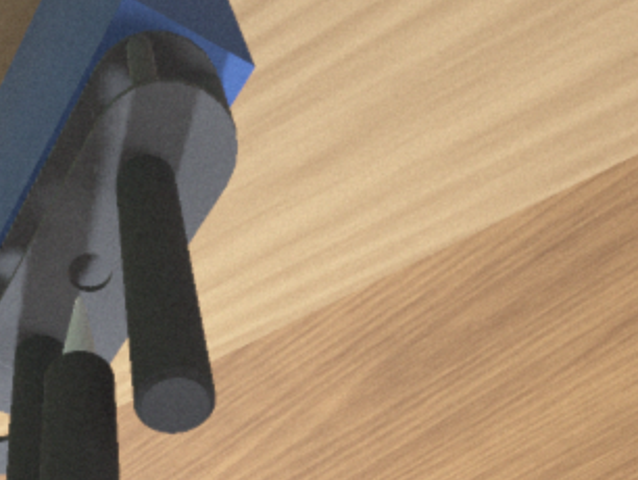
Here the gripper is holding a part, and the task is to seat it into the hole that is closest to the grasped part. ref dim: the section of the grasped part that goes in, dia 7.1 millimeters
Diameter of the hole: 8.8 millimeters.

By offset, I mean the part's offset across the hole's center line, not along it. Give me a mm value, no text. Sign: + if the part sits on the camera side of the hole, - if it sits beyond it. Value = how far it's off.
6
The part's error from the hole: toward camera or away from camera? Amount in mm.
Toward camera, 6 mm.
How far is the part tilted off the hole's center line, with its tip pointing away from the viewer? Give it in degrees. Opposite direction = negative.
3.3
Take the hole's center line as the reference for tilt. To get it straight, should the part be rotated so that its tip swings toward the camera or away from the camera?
Toward the camera
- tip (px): (79, 300)
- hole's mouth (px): (90, 272)
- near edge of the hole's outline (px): (89, 253)
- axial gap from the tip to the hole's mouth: 20 mm
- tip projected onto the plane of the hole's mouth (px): (78, 246)
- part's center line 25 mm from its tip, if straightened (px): (81, 382)
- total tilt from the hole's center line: 3.4°
